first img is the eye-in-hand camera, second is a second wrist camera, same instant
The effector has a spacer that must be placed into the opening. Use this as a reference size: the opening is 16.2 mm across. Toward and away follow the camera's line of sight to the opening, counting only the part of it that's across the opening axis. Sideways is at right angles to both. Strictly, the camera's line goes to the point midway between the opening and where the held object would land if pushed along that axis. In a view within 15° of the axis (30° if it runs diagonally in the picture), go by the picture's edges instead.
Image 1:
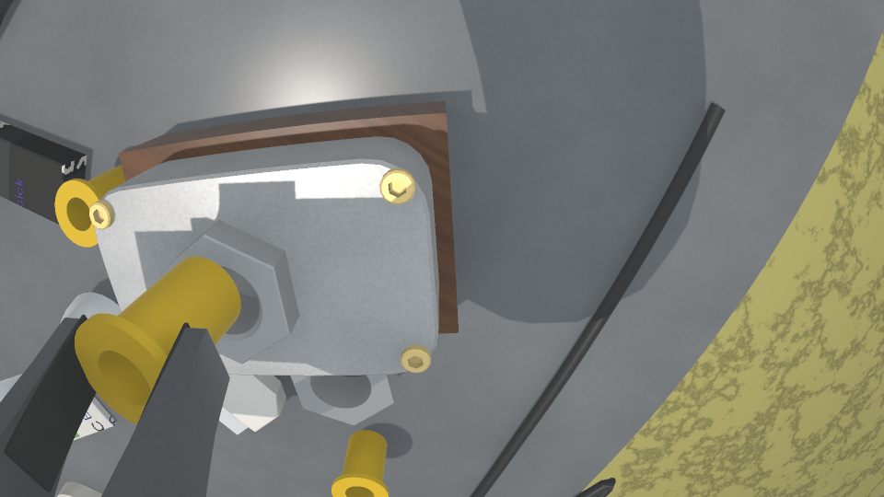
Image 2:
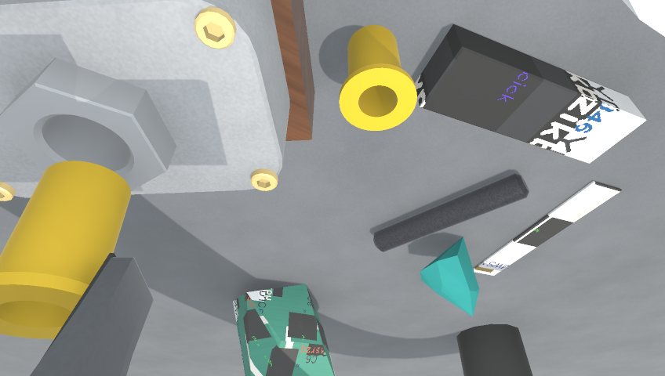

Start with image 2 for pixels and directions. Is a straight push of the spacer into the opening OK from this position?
No. Swing the spacer's rear end 4° left and 5° away from the camera, pivoting on its leading end. Shift the spacer 3.8 mm left and 4.3 mm toward the camera. Then slide it straight in.
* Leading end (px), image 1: [206, 293]
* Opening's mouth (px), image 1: [222, 304]
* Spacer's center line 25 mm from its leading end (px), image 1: [131, 371]
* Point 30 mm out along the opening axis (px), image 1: [156, 398]
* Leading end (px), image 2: [88, 187]
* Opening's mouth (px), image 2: [85, 148]
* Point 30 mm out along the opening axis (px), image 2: [3, 287]
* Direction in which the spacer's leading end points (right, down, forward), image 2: [-0.11, -0.76, 0.64]
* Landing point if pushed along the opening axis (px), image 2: [99, 167]
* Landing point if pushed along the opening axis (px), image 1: [216, 280]
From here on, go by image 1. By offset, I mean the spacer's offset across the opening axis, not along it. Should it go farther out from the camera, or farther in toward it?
Farther out from the camera, 4.1 mm.
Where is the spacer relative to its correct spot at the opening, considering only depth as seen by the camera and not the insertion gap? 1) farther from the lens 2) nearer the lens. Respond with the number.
2
